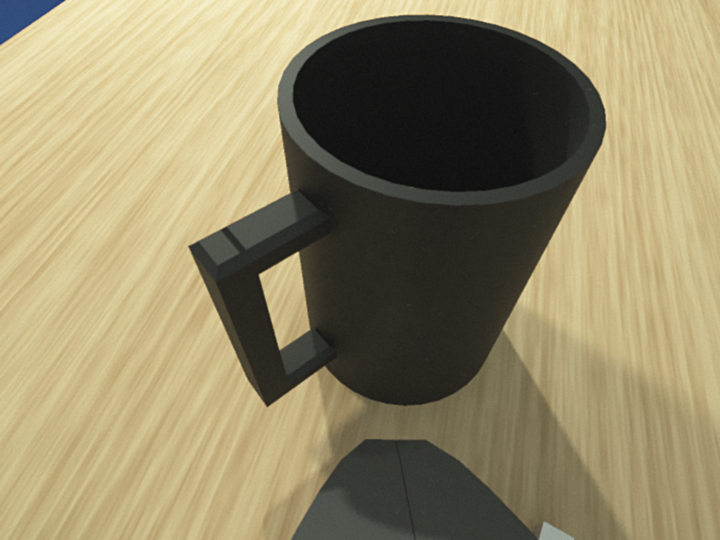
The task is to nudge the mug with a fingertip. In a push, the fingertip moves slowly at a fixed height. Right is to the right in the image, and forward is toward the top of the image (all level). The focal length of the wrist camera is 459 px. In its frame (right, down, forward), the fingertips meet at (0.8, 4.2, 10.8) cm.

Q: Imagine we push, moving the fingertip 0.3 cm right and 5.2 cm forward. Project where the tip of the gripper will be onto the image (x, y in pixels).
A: (397, 271)

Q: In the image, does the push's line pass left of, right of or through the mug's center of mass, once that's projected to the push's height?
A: Through it

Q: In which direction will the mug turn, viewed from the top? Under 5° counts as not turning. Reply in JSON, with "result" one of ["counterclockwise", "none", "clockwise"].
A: {"result": "none"}
